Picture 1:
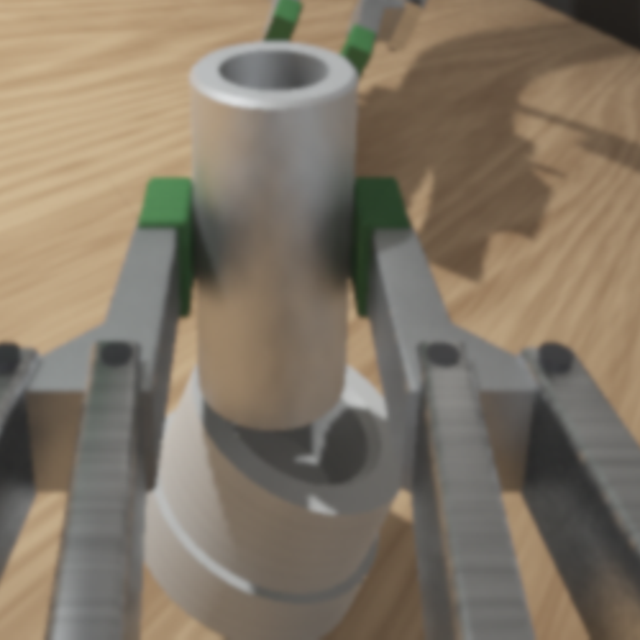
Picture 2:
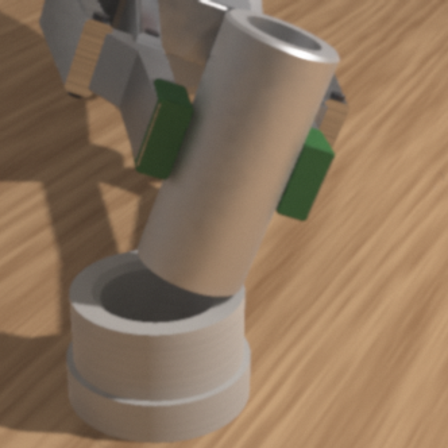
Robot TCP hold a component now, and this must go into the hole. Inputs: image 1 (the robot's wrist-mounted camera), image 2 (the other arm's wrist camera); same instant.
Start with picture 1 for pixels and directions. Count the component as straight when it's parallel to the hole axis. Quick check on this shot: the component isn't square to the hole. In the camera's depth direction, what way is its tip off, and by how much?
Away from the camera, 8°

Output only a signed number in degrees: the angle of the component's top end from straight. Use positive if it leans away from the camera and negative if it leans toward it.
-8

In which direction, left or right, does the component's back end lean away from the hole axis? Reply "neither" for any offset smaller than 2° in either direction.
left

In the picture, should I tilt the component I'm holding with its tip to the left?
Yes
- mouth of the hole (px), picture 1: (301, 413)
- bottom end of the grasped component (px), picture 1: (271, 374)
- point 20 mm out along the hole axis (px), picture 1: (337, 336)
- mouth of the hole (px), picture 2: (157, 289)
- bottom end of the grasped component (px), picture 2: (190, 266)
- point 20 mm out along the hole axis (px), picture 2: (155, 222)
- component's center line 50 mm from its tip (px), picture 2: (259, 94)
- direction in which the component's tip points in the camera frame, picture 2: [-0.35, 0.83, 0.43]
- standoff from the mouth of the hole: 6.6 mm
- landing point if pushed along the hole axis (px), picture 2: (190, 287)
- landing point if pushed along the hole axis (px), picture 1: (260, 399)

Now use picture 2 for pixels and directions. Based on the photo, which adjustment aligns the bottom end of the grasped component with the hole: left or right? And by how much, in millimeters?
left, 8.9 mm

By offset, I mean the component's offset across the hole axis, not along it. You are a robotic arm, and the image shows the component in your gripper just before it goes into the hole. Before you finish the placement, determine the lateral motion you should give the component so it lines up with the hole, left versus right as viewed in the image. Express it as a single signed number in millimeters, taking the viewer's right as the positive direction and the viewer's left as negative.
-8.9 mm

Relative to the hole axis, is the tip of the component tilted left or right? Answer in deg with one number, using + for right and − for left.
-20
